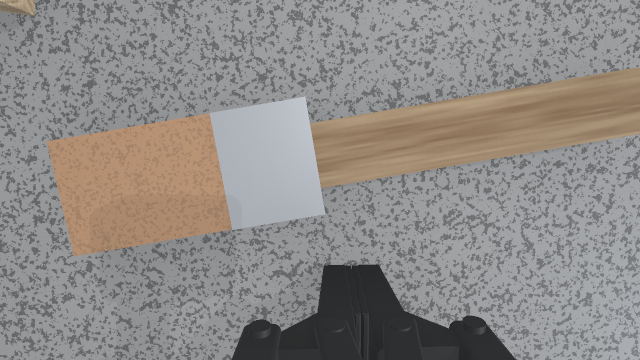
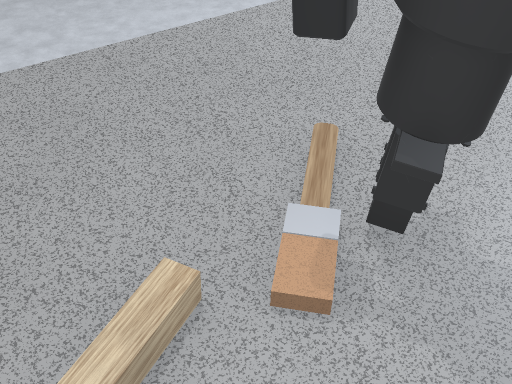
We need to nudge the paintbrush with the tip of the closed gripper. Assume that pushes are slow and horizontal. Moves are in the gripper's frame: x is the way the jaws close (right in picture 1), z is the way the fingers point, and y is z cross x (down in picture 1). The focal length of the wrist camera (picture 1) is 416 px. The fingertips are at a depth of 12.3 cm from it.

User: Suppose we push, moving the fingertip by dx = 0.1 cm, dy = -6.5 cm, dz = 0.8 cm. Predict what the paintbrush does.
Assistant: It slides, and turns counterclockwise by about 20° (seen from above).

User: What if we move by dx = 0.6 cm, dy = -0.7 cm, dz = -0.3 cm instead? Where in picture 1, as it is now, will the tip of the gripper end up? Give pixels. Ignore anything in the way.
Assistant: (372, 285)
